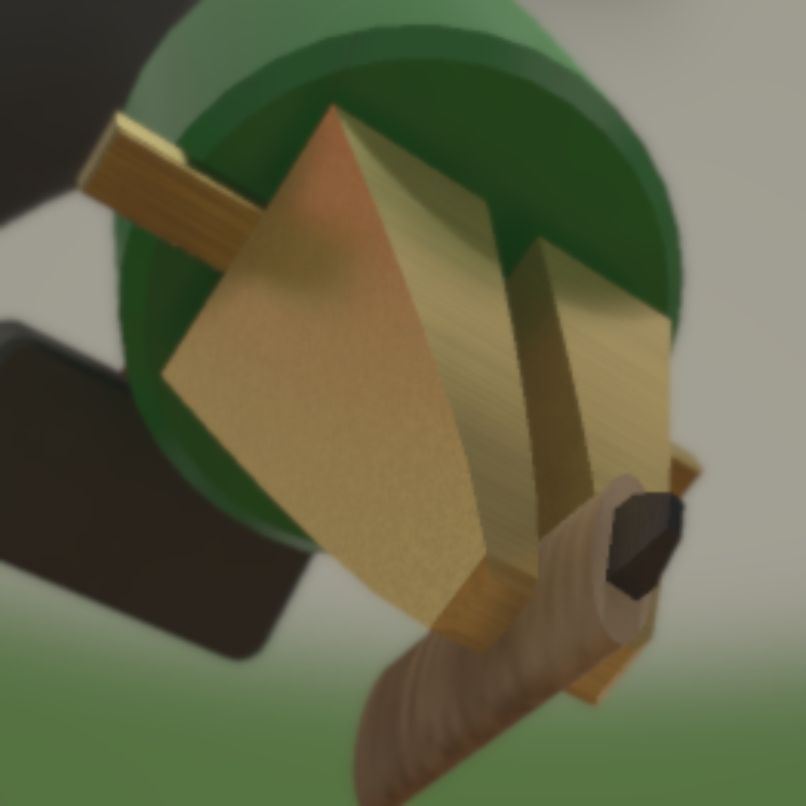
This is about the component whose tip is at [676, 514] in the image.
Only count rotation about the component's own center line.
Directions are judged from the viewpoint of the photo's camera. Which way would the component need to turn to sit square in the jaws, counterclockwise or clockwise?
counterclockwise
